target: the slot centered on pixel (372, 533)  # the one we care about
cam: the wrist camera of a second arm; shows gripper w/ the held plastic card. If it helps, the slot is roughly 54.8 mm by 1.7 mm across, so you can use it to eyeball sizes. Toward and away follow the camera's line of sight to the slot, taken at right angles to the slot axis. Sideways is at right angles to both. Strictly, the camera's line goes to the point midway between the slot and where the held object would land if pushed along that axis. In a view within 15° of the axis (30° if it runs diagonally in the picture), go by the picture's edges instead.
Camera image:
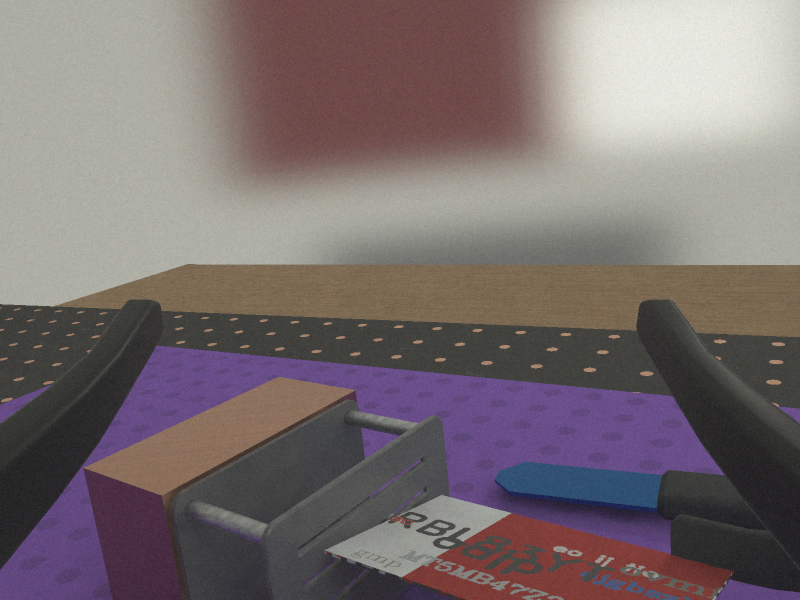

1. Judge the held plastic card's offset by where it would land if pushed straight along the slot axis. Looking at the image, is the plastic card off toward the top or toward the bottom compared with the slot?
It's off toward the top of the image.
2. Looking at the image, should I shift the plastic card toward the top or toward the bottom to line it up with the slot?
Shift it toward the bottom of the image.
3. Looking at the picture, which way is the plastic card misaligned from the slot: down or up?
Up
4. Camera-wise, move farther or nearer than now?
Nearer
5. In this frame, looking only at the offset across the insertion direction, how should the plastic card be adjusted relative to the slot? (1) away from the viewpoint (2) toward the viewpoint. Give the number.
2
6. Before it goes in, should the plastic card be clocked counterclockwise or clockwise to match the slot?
counterclockwise
